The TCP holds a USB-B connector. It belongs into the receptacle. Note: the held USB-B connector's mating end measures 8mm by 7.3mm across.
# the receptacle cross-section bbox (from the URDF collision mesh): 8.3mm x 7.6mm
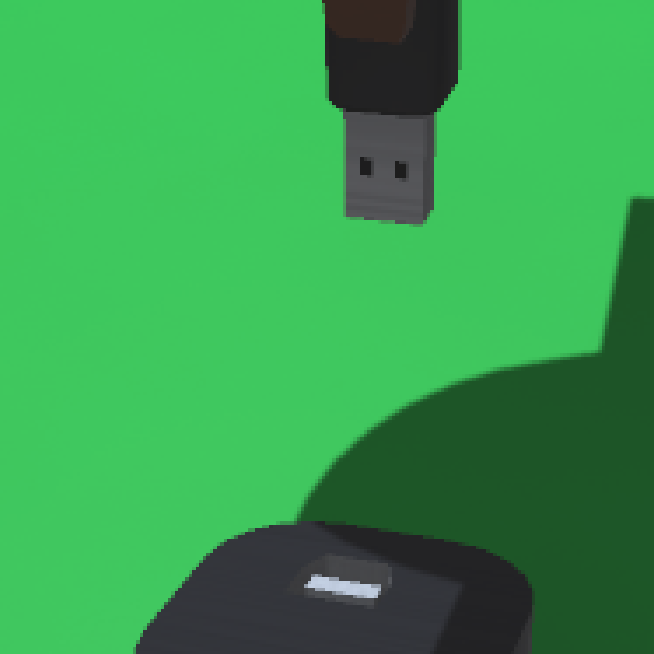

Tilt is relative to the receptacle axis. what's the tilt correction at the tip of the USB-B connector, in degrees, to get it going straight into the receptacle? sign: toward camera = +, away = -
+6°
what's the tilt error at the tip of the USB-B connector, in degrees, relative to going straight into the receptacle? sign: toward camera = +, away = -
-6°
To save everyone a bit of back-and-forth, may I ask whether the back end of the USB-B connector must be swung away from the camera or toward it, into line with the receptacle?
Away
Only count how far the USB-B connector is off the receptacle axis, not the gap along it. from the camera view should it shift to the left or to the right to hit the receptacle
to the left
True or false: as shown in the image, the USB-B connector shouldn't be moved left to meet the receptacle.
False
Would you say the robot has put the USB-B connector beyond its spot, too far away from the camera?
Yes
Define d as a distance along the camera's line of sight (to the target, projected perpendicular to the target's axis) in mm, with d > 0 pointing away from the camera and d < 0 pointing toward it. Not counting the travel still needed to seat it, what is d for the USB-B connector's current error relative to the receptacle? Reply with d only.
35.2
